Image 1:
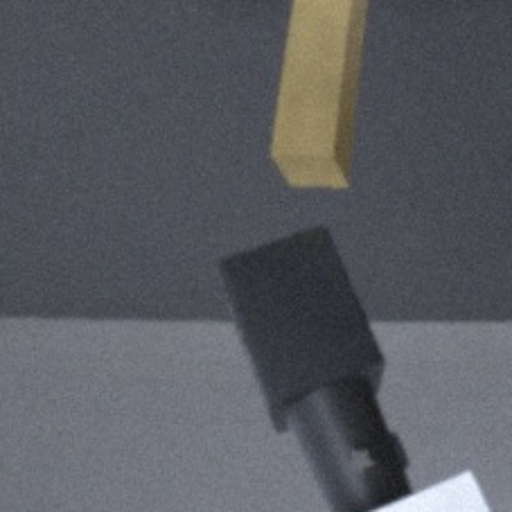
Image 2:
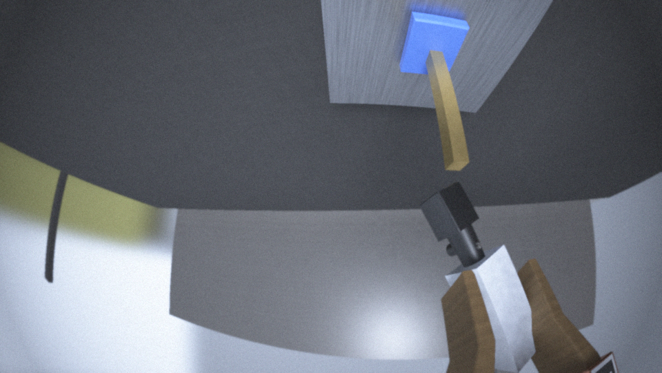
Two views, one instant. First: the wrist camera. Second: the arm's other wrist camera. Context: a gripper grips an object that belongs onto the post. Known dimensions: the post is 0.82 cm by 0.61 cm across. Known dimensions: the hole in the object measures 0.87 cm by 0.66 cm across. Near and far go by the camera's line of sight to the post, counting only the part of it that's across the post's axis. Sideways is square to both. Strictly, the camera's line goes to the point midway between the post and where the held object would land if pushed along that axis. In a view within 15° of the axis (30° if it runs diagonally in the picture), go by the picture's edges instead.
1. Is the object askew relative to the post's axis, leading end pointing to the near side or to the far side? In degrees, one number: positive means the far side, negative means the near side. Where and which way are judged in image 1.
10

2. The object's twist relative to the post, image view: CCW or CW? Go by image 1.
CW

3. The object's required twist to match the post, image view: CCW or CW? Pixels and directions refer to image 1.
CCW

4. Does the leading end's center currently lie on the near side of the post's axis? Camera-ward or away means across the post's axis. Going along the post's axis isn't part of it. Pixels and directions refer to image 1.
no

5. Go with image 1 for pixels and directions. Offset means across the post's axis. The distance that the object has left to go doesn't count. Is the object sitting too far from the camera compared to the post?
Yes

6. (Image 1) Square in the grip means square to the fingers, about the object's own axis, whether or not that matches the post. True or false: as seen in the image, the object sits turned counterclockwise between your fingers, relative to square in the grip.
False

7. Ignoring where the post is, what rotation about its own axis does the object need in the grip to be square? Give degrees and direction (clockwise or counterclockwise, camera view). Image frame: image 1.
10° counterclockwise

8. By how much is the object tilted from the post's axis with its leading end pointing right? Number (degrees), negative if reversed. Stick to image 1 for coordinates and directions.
-25

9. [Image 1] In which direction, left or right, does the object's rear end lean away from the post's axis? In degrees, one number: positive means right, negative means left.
25

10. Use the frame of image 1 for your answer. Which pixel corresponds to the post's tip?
[311, 171]

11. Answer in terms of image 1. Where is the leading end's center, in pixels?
[274, 268]

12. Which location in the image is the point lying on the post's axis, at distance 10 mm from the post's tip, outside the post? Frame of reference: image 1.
[301, 268]

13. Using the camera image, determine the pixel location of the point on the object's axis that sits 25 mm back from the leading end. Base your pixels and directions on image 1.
[364, 485]

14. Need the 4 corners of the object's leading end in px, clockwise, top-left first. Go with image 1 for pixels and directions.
[214, 260], [326, 221], [325, 274], [228, 309]

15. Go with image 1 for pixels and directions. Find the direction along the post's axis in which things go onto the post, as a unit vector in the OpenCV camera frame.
[0.04, -0.95, 0.30]

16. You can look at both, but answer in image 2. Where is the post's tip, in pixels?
[456, 166]

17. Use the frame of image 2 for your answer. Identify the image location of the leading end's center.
[438, 193]

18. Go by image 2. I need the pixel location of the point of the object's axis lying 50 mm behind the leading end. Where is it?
[495, 309]

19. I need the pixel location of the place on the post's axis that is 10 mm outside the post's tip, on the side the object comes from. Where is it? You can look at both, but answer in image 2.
[460, 193]

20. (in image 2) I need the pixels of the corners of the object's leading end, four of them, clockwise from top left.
[418, 206], [437, 191], [459, 180], [439, 195]

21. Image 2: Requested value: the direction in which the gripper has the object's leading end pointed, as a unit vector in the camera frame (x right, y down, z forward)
[-0.42, -0.85, 0.33]

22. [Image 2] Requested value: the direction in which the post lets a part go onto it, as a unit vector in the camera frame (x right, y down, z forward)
[0.04, -0.95, 0.30]

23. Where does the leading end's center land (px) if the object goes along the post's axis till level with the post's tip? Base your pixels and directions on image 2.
[436, 173]

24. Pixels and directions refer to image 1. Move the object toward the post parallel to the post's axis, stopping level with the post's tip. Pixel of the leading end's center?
[282, 198]

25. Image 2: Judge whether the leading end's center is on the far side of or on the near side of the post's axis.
far side

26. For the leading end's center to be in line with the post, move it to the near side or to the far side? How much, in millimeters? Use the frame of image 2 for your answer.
near side, 5.1 mm
